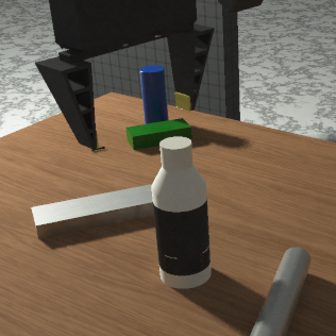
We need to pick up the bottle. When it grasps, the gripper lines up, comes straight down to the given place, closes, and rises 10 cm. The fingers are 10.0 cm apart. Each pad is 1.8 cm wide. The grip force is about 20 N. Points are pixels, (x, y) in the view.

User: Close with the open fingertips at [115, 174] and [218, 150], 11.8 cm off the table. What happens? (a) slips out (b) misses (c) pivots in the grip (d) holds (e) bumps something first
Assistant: d
